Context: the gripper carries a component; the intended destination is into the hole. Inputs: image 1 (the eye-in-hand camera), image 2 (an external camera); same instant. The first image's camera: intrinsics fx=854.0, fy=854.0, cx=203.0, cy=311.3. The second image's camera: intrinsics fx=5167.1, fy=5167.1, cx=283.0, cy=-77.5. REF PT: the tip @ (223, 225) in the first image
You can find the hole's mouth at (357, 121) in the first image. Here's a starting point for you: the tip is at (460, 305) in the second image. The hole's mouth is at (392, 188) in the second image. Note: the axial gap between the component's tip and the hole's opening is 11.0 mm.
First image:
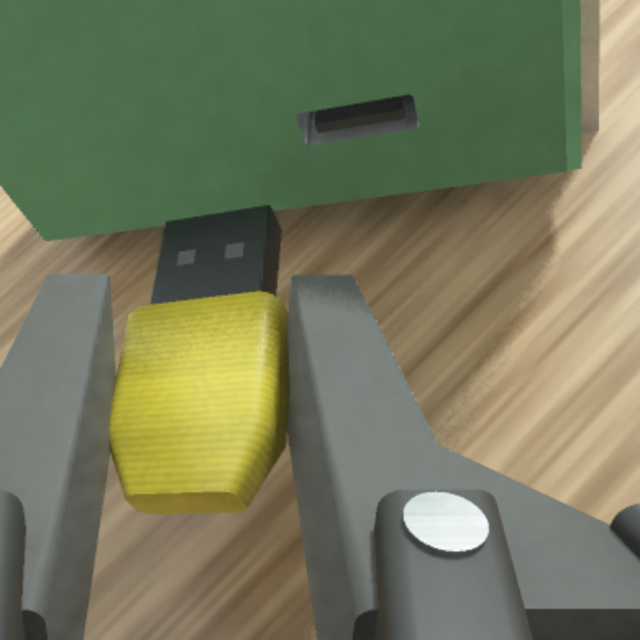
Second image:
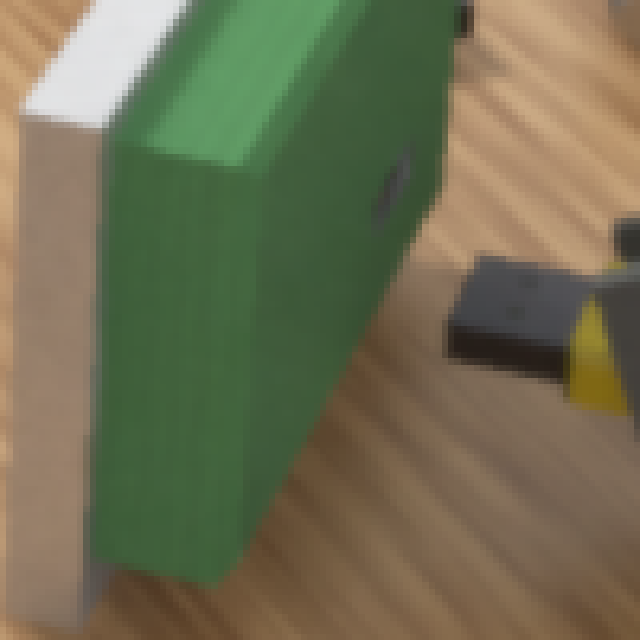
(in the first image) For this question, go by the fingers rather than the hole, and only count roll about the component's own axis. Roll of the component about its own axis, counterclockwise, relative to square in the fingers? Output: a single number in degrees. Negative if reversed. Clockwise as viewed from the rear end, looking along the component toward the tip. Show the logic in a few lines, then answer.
Across its tip, its midline runs from (172, 233) to (276, 216)
Square in the fingers, that would run from (168, 219) to (279, 230)
So it's rolled about 21° counterclockwise
Answer: 21
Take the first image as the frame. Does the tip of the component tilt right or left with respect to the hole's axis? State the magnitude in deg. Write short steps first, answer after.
Tip at (223, 225)
30 mm back along its center line: (187, 486)
If it were straight, that would be at (183, 487)
The difference has a component of 4.0 px right
At about 11.25 px/mm, that's 4.0 / 11.25 = 0.4 mm
Its rear end leans asin(0.4 / 30) = 1° that way, so its tip points left
Answer: Left, 1 degree
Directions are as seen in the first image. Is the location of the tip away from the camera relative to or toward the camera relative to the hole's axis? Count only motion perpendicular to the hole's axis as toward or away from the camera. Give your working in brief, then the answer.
The first image: tip at (223, 225), hole at (357, 121)
The second image: tip at (460, 305), hole at (392, 188)
Let g be the gap along the axis, d the offset away from the first image's camera, and s the offset to the right in the first image
s ≈ -13.1 mm
In the first image it looks 11.1 mm out along the axis: 0.7 g + 0.72 d + 0.07 s = 11.1
In the second image it looks 9.2 mm across the axis (down is positive): 0.97 d - 0.25 s = 9.2
Solving: g = 10.9 mm, d = 6.1 mm
Answer: Away
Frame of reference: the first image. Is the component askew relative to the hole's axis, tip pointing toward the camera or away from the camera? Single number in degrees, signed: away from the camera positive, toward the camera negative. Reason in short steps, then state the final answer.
If it were straight, the component would be seen about 51° from end-on
It's seen about 51° from end-on
Its rear end leans 51 - 51 = 0°
Answer: 0
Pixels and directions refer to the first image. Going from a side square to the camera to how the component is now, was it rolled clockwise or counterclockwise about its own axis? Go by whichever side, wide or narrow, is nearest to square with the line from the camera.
Counterclockwise
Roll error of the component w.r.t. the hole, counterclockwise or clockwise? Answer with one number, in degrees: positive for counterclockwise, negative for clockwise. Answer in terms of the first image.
1
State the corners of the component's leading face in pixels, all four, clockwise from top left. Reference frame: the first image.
(164, 220), (270, 202), (283, 230), (180, 245)
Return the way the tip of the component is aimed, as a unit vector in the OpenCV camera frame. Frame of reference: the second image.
[-0.96, -0.18, 0.23]
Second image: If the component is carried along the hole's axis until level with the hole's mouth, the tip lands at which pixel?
(347, 279)
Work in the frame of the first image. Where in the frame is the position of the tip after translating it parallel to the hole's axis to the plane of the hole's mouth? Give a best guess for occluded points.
(234, 150)
